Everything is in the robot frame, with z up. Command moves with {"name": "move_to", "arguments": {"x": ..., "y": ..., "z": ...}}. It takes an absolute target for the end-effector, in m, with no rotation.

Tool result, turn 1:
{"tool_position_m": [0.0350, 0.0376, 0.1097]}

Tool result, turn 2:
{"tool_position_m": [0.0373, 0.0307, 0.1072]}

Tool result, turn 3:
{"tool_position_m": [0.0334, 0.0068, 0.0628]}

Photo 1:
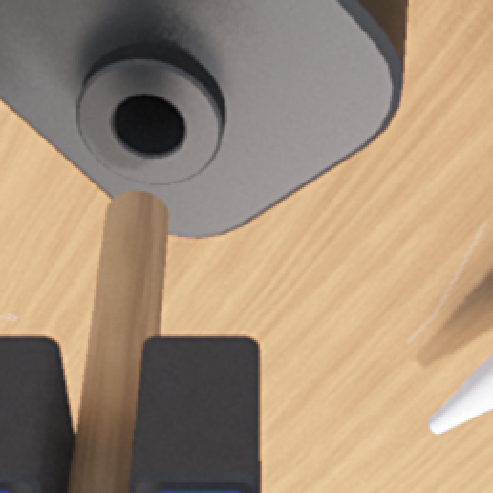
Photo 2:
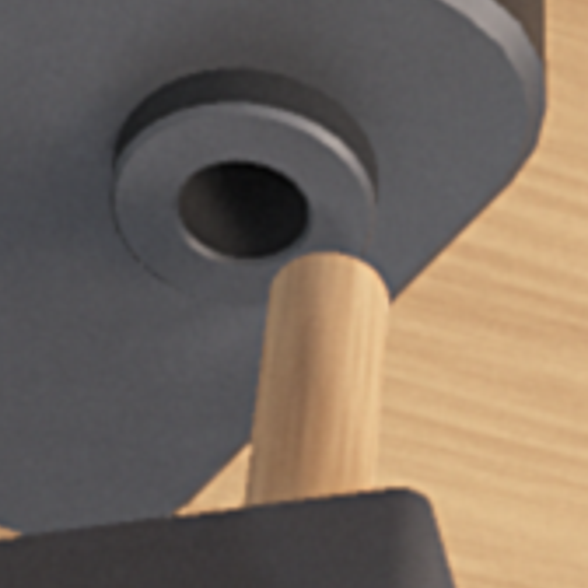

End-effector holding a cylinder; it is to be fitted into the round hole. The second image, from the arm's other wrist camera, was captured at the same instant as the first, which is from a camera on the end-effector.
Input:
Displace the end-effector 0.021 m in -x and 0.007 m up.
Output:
{"name": "move_to", "arguments": {"x": 0.0124, "y": 0.0068, "z": 0.0698}}
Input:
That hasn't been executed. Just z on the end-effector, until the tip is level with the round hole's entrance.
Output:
{"name": "move_to", "arguments": {"x": 0.0334, "y": 0.0068, "z": 0.0548}}
